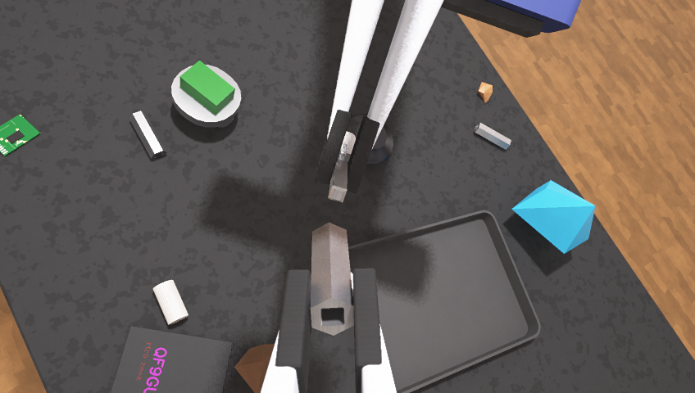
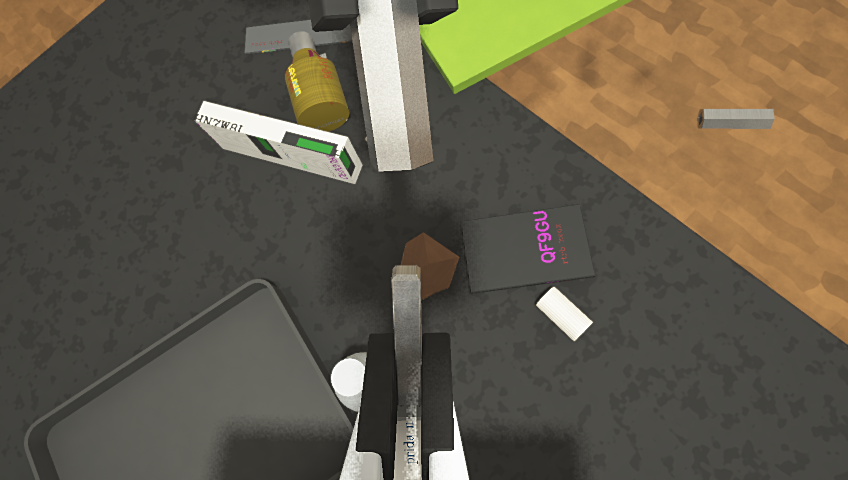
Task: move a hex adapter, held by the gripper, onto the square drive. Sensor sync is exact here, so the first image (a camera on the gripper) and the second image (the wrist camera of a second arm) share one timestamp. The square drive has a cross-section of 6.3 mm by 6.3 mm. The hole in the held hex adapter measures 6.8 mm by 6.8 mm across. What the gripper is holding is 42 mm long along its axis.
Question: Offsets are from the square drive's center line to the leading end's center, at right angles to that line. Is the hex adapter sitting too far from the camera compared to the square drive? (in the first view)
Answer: Yes
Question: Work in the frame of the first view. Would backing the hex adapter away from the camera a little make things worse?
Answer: Yes
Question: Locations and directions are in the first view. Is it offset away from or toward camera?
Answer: Away
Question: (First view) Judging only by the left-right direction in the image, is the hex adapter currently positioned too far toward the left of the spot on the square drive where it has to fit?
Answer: Yes
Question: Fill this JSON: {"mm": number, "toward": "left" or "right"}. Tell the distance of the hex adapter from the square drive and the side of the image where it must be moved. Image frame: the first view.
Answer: {"mm": 1, "toward": "right"}
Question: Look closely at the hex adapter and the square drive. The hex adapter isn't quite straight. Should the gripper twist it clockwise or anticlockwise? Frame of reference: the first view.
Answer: clockwise
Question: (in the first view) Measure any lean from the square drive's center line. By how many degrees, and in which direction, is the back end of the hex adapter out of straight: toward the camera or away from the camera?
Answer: 4°, away from the camera
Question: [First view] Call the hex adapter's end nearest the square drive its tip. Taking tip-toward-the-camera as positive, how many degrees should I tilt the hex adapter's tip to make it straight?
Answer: -4 degrees
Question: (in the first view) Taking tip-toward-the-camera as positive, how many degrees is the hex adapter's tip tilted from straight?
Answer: 4 degrees
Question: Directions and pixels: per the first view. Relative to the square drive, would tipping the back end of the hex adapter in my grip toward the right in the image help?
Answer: No
